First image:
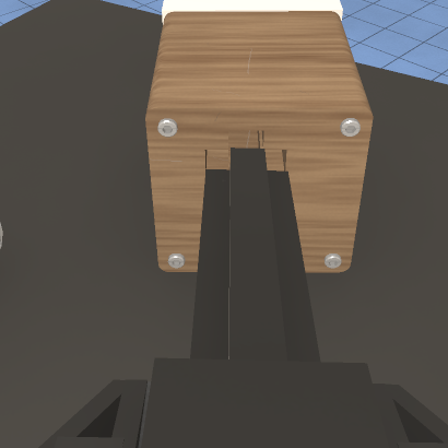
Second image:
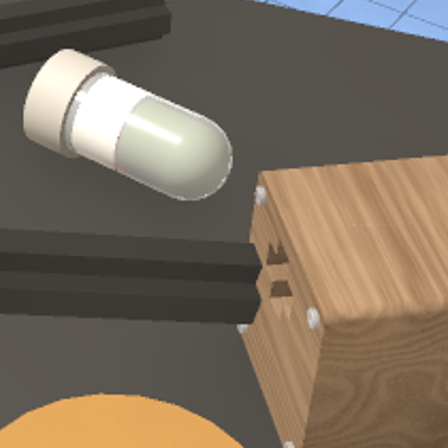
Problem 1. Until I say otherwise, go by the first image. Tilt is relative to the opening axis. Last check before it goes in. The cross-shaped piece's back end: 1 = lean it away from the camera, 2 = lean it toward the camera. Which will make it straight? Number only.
1
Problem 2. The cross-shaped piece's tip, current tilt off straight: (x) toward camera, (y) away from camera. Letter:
y
